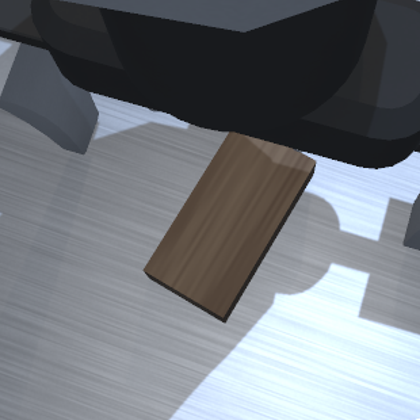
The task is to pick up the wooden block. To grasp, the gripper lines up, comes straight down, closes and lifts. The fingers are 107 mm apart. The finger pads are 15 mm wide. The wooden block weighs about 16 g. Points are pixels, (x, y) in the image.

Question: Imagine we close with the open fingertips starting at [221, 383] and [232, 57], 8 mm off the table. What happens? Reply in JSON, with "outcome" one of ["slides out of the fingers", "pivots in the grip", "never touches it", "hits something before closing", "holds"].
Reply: {"outcome": "holds"}
